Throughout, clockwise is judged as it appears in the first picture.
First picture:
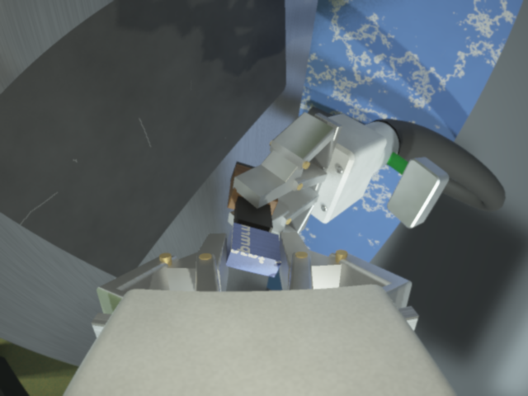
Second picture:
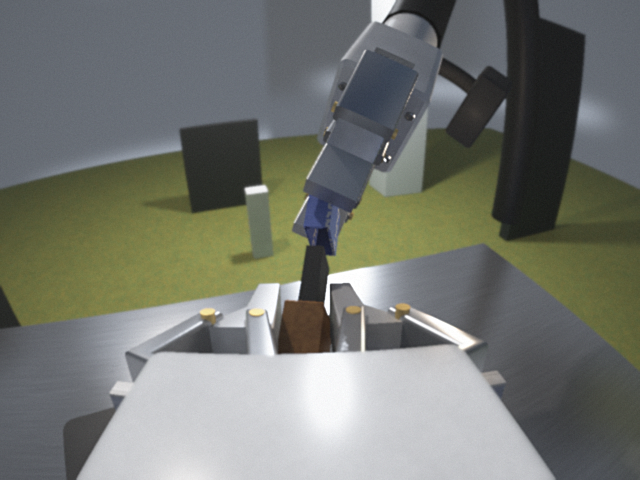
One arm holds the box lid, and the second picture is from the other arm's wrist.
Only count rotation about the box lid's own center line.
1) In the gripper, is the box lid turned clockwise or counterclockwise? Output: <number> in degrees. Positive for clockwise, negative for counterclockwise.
20

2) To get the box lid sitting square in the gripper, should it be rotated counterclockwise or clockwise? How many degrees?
20 degrees counterclockwise

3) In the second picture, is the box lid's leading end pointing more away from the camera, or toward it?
Toward
